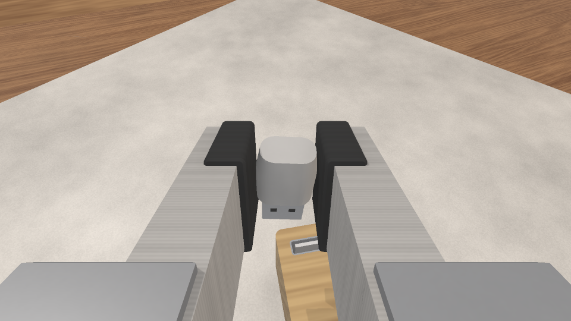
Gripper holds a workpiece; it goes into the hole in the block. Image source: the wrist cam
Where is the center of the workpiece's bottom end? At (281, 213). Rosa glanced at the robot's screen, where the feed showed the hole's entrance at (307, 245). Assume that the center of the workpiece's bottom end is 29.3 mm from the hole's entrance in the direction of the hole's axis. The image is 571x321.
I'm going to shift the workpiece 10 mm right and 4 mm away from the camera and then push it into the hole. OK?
Not yet. Roll the workpiece 11 degrees counterclockwise, as seen from its tail end. Then make that move, and push it straight in.
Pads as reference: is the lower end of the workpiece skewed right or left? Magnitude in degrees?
left, 3 degrees
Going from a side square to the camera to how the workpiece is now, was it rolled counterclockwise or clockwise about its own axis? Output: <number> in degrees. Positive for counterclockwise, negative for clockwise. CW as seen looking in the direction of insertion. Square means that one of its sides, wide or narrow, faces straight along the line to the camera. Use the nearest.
5
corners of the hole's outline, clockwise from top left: (290, 241), (321, 236), (324, 248), (293, 254)
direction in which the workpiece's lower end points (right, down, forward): [-0.06, 0.63, 0.77]
